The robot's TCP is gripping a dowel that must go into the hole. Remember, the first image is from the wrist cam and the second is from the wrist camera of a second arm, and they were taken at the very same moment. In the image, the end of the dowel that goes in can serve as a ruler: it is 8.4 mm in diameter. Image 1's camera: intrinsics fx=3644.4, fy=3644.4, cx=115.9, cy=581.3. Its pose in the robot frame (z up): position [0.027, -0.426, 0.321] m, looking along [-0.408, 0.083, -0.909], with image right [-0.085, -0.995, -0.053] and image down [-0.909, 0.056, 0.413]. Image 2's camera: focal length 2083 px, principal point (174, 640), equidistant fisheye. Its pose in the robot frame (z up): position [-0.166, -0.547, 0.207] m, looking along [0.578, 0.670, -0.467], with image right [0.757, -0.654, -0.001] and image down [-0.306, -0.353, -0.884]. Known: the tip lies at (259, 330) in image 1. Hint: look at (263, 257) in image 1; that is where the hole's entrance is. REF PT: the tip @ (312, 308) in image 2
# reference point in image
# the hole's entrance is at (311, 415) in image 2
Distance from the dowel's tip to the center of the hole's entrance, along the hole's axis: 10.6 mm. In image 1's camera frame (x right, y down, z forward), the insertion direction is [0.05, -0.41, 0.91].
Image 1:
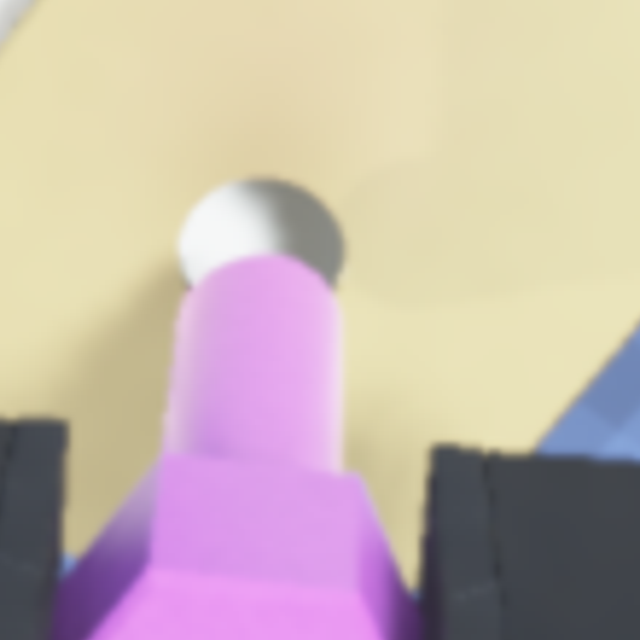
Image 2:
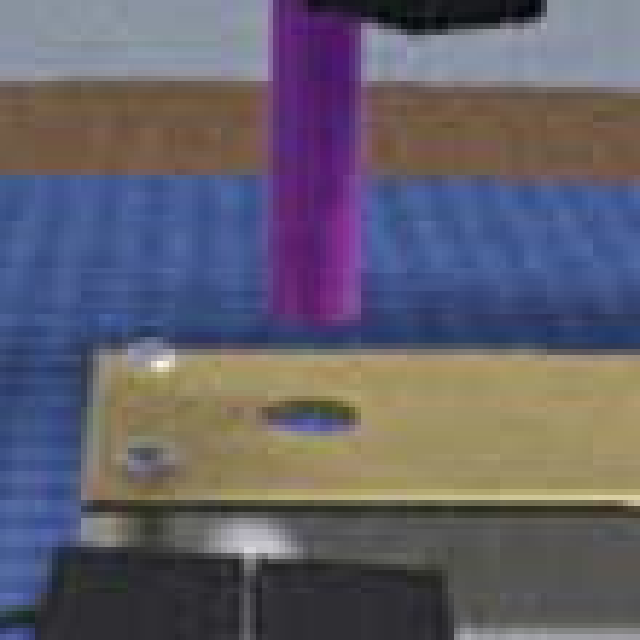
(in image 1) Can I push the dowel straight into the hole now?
Yes. It's lined up and straight, so push it straight in.
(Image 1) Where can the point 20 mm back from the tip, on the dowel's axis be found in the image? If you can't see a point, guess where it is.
(249, 482)
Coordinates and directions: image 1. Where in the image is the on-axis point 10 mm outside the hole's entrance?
(260, 322)
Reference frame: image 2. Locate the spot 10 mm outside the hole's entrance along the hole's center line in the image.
(314, 314)
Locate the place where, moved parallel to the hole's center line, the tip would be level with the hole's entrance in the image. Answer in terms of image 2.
(309, 415)
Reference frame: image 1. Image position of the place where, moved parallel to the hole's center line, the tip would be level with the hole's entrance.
(263, 261)
